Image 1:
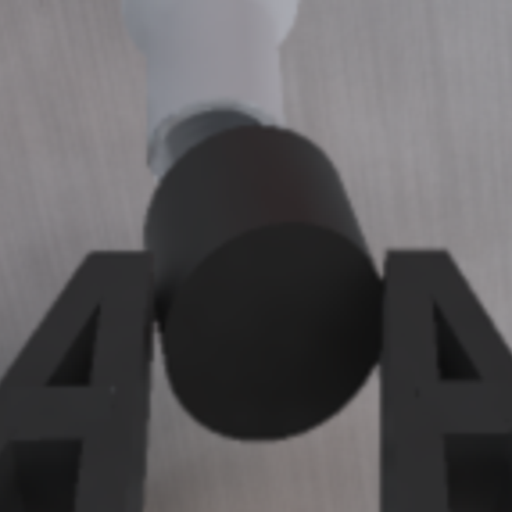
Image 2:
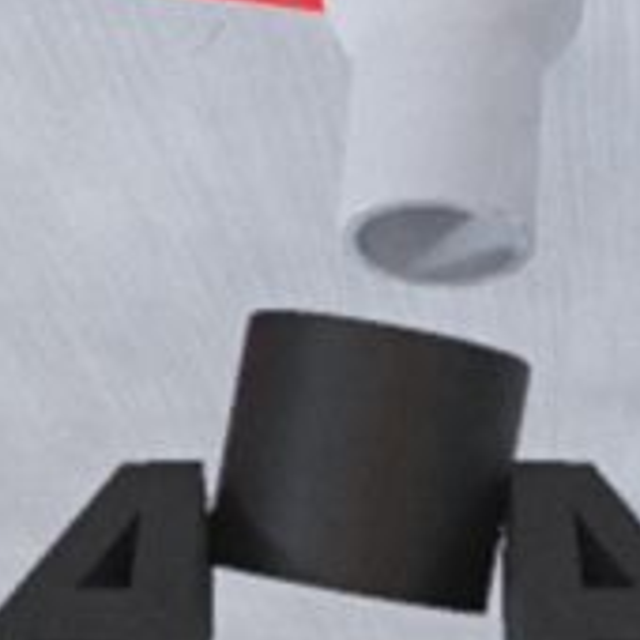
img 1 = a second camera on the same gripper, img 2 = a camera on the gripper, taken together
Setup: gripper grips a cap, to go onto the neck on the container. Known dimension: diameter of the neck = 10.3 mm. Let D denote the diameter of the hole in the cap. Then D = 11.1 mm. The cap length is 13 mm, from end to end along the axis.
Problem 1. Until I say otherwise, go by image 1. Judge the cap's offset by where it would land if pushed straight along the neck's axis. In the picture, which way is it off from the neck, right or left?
right
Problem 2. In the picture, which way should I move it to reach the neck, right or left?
left
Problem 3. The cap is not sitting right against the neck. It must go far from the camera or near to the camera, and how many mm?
Near to the camera, by 1 mm.
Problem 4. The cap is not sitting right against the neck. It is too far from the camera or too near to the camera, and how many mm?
Too far from the camera, by 1 mm.
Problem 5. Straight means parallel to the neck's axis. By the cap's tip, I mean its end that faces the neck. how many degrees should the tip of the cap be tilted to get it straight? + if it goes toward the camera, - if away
+19°
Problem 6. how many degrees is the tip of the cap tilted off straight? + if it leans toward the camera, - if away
-19°
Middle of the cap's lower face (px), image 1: (245, 221)
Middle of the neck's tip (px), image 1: (216, 152)
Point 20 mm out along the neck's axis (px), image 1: (226, 409)
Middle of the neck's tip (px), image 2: (435, 245)
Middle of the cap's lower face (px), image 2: (391, 337)
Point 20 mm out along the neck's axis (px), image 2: (406, 616)
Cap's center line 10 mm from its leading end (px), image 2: (354, 533)
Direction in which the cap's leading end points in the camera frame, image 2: [0.18, -0.98, 0.05]
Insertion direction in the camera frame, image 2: [0.08, -0.92, 0.38]
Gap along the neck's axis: 6 mm
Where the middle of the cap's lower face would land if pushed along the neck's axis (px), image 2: (399, 237)
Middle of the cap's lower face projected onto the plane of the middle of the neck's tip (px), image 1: (242, 156)
